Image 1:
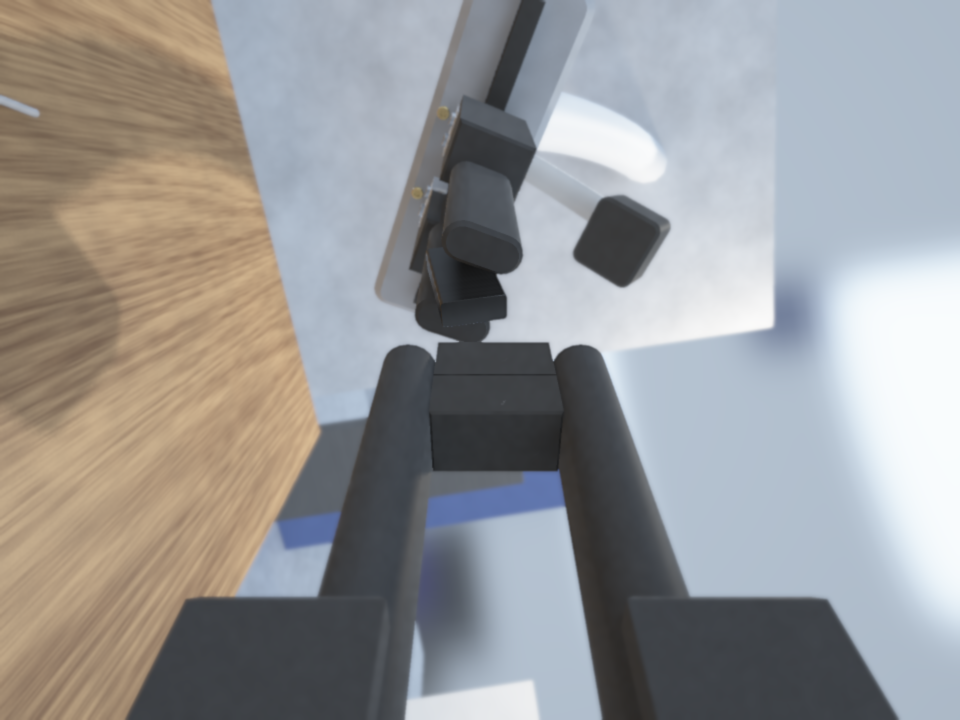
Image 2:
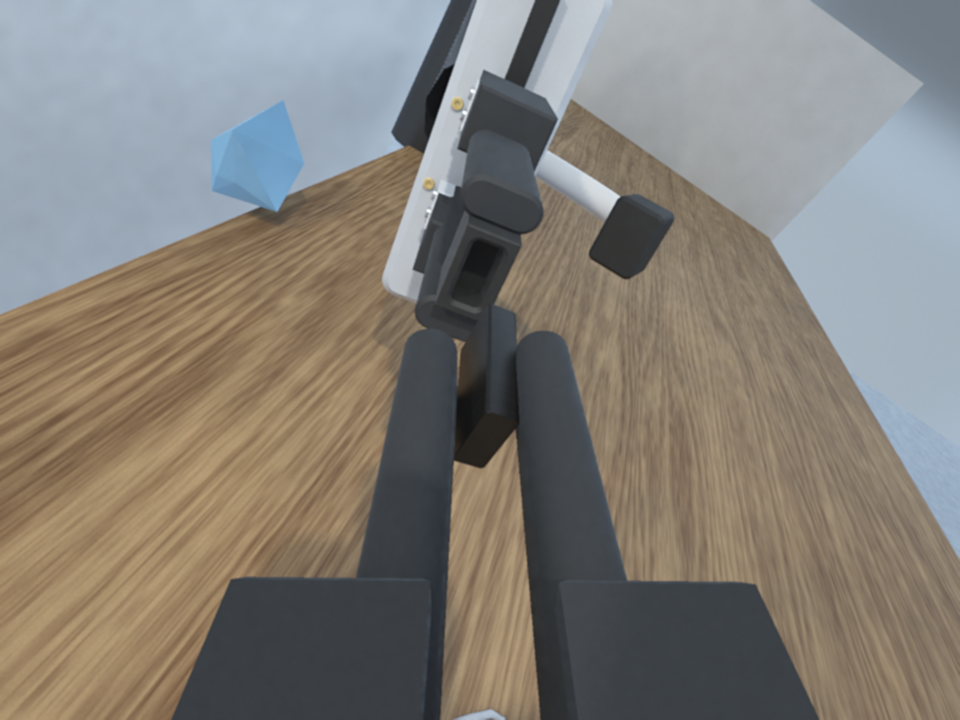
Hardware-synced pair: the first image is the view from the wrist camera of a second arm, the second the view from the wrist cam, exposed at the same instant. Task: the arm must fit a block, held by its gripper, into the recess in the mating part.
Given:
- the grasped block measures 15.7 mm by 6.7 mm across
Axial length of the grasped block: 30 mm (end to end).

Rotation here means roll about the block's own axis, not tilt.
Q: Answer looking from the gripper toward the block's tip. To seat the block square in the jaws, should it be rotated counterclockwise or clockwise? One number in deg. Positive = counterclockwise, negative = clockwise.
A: 23
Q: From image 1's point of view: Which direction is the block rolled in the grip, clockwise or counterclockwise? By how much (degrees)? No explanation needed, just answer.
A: 23° counterclockwise
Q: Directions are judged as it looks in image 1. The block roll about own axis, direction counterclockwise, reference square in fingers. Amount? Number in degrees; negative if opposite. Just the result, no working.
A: 23
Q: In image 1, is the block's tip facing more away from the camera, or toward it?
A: toward
